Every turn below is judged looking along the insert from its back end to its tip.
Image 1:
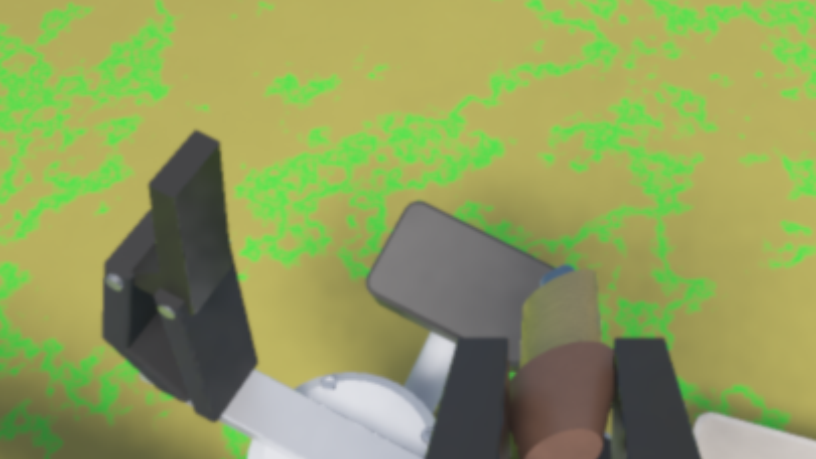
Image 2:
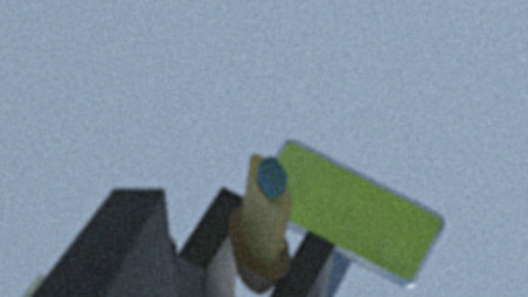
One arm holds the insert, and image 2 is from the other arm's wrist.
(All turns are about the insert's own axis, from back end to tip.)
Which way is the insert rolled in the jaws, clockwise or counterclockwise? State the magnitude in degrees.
counterclockwise, 31°
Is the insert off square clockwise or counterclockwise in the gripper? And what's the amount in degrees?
counterclockwise, 31°
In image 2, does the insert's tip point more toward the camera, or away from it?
toward
